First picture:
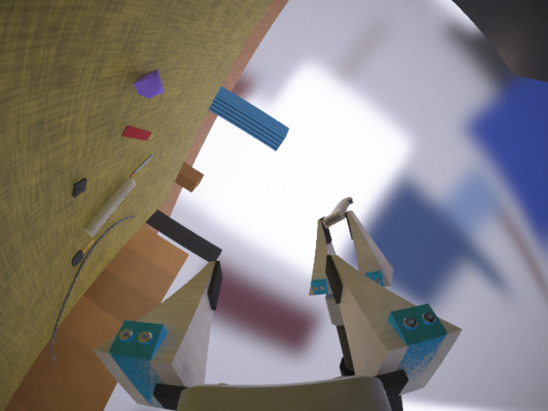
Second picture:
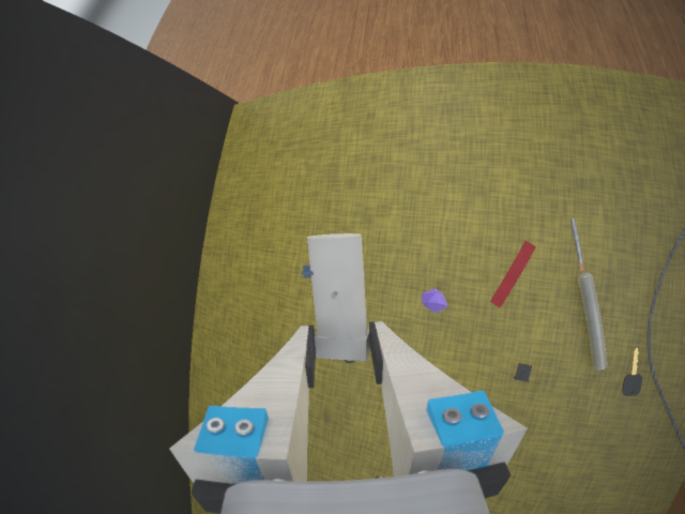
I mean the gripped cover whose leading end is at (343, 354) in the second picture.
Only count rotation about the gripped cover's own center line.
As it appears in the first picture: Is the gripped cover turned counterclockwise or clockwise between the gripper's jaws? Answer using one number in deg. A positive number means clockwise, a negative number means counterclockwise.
-15
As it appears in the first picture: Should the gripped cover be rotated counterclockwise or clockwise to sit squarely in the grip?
Clockwise
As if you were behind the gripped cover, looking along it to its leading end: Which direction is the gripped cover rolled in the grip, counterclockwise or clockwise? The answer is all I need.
Clockwise
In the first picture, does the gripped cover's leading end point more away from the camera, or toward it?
Toward
